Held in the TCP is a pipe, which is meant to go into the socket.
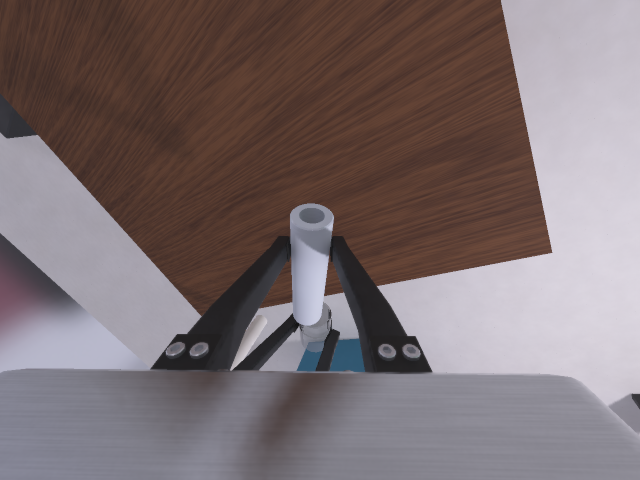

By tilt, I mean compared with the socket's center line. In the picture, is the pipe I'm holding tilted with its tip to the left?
Yes
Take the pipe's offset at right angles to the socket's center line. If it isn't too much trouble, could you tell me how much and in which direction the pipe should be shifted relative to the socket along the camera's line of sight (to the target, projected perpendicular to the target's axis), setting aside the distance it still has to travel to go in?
2.0 mm away from the camera
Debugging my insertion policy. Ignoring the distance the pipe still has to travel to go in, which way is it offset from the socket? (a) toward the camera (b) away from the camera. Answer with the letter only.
a
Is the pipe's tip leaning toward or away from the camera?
It's leaning away from the camera.
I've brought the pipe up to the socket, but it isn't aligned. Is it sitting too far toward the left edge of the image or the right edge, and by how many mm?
The left edge, 8.8 mm
